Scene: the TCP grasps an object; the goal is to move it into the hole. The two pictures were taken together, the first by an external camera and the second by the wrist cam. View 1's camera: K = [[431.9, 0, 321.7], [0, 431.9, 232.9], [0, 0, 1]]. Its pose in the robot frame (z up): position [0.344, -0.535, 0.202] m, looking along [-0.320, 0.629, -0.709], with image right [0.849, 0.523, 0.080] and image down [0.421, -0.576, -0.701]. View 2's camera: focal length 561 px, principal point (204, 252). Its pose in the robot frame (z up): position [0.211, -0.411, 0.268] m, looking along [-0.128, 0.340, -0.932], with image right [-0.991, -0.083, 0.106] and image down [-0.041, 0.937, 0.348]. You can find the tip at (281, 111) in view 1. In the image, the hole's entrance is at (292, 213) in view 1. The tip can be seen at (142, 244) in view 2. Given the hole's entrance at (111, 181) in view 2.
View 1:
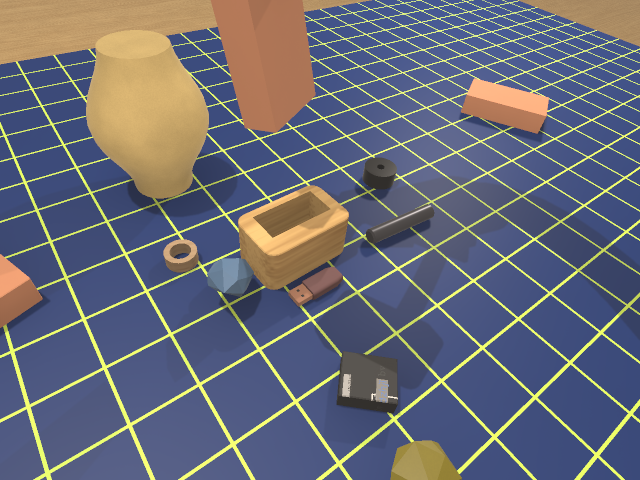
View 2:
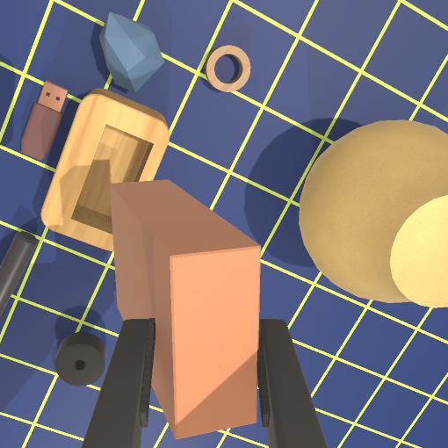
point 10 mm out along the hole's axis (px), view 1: (293, 202)

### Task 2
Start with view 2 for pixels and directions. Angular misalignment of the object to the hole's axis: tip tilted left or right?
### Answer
left

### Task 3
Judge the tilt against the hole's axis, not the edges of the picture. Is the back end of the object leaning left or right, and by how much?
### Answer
Right, 12°
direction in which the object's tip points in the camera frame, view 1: [0.12, 0.74, 0.66]
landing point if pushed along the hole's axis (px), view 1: (280, 199)

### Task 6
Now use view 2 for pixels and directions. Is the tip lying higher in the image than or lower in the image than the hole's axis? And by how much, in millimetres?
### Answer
8 mm lower

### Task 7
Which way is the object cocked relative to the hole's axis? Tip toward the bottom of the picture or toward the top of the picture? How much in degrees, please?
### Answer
2 deg down

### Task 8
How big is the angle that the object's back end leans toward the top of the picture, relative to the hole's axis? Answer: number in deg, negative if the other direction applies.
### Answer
2
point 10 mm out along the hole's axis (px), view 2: (110, 186)
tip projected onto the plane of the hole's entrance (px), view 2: (141, 196)
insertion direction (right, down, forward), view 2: [-0.11, -0.35, 0.93]
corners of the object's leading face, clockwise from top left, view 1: (246, 128), (286, 93), (314, 96), (276, 132)
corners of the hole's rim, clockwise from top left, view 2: (106, 124), (153, 143), (116, 235), (70, 218)
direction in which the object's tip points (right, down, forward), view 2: [-0.31, -0.30, 0.90]
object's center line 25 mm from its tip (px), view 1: (273, 71)

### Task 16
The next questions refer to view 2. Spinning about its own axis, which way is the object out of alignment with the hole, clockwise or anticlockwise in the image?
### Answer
It's out anticlockwise.

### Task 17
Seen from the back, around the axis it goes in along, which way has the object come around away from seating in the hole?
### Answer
Counterclockwise
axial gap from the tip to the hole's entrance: 71 mm
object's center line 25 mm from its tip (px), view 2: (157, 264)

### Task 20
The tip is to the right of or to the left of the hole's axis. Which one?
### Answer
right

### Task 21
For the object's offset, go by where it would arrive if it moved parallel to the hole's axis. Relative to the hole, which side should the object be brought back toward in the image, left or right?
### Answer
Left

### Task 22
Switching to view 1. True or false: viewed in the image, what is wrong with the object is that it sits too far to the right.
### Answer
False

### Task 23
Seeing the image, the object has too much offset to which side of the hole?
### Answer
The left
